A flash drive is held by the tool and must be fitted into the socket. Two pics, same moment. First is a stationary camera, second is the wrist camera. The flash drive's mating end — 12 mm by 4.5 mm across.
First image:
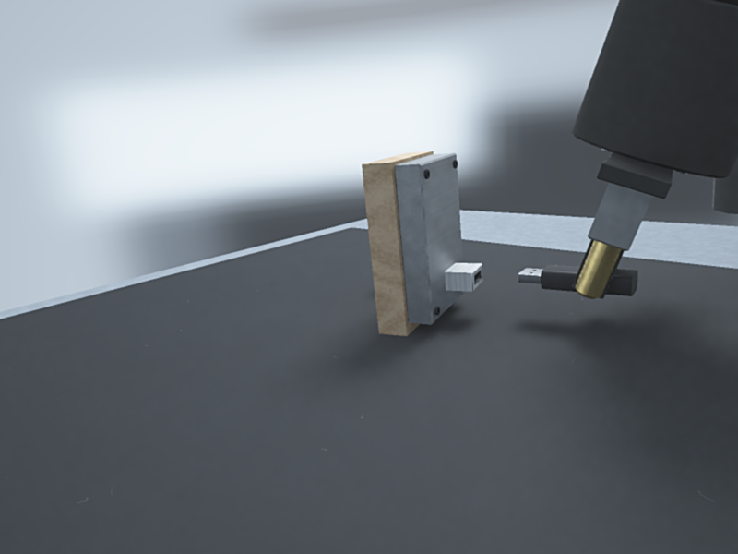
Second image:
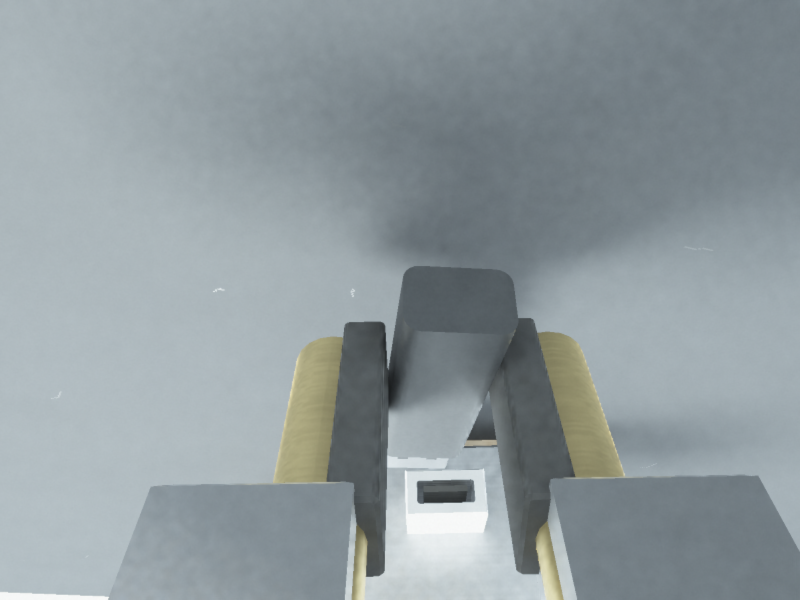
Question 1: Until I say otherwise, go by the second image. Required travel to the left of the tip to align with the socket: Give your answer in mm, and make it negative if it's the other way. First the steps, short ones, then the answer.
Tip at x=413, y=456, socket at x=445, y=491
Gap along the axis ≈ 21.5 mm
Pushed straight in, it lands at x=415, y=492
Its miss has a component of 30.6 px to the left
Scale that way ≈ 4.59 px/mm
Offset = 30.6 / 4.59 = 6.7 mm
=> -6.7
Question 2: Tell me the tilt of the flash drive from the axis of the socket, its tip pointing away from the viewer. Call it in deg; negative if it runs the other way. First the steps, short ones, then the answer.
If it were straight, the flash drive would be seen about 21° from end-on
It's seen about 22° from end-on
Its rear end leans 22 - 21 = 1° away from the viewer, so its tip points toward the viewer
=> -1
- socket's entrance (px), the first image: x=477, y=277
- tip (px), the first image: x=521, y=275
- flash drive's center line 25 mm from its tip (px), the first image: x=571, y=278
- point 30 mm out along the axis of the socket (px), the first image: x=536, y=279
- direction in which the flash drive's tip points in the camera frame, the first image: [-0.82, -0.07, 0.57]
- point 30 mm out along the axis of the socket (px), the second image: x=450, y=438
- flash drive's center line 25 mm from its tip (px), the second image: x=430, y=400
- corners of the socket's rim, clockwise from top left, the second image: x=416, y=480, x=473, y=479, x=475, y=502, x=417, y=503
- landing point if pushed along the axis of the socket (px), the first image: x=481, y=273
